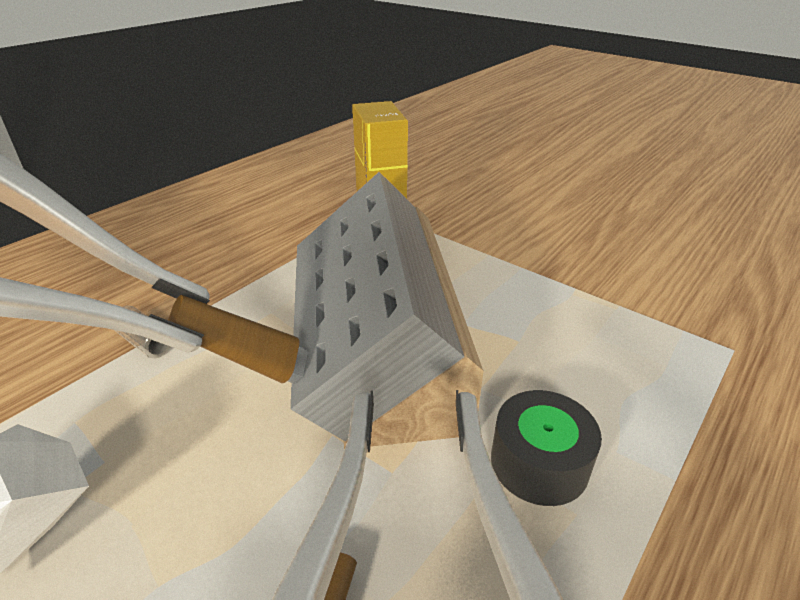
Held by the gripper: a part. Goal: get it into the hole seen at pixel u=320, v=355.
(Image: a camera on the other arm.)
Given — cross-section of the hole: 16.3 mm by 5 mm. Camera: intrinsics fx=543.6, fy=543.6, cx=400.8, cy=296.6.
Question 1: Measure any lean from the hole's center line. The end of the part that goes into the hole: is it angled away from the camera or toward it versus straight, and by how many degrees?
Away from the camera, 4°

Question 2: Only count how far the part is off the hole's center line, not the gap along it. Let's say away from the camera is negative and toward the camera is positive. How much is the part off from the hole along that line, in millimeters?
-5.6 mm

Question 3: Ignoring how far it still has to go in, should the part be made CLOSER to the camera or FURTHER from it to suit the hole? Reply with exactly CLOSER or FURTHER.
CLOSER

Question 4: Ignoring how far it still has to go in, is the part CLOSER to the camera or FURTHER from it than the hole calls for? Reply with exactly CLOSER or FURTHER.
FURTHER

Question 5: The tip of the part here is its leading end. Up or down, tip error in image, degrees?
Up 9°

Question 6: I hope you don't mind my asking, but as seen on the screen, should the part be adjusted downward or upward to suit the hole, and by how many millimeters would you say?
Upward, 7.0 mm

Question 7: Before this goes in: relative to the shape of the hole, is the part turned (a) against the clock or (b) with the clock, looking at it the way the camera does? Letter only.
b

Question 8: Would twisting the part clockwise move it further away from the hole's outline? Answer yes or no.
Yes

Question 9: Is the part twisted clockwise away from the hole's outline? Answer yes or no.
Yes
